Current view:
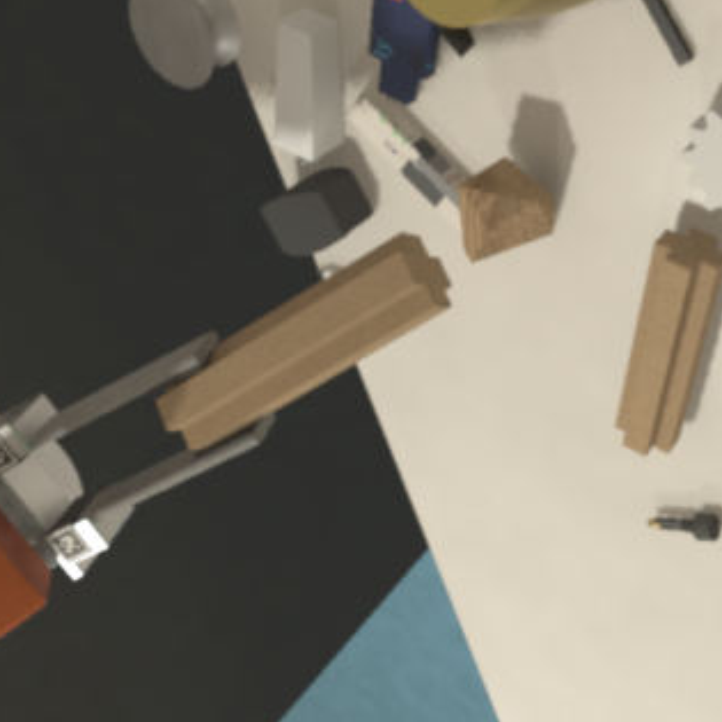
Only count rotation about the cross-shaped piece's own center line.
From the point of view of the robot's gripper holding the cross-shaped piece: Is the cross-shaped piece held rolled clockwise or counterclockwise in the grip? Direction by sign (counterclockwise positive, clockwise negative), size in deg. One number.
31

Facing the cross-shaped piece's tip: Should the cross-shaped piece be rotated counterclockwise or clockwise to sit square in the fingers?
Counterclockwise

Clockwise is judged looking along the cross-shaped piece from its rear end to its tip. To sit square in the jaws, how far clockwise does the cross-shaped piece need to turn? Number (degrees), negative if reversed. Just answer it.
31
